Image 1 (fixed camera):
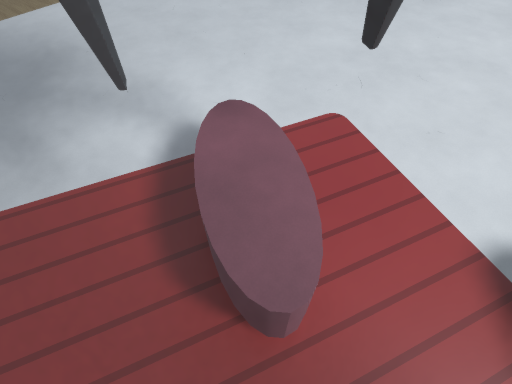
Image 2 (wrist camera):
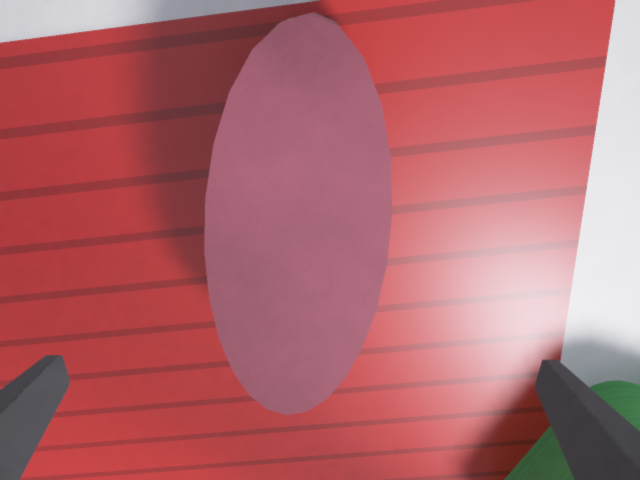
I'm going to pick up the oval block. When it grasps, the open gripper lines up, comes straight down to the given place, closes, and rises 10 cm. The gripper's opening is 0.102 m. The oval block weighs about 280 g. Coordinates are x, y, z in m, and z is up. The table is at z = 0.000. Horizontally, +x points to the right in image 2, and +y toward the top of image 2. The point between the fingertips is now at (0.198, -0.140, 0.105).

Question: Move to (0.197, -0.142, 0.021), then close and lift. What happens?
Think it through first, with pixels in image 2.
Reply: Open fingertips: (175, 216) and (444, 218)
Their height above the table: 0.021 m
Way in: clear.
The fingers overlap it by 0.022 m from their tips.
Width at the pads: 0.062 m
Once gripped, the pads press on it head-on.
Weight: about 280 g
Center of mass: (299, 230), 0.005 m horizontally from the middle of where it's gripped
The pads can hold that.
Answer: It's held firmly, and lifts cleanly.

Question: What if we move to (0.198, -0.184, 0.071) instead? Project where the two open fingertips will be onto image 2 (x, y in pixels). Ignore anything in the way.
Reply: (151, 399) and (466, 402)

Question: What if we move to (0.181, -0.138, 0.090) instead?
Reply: (28, 318) and (448, 322)

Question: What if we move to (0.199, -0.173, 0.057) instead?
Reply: (165, 342) and (464, 345)

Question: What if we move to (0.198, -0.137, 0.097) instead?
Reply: (79, 333) and (527, 338)
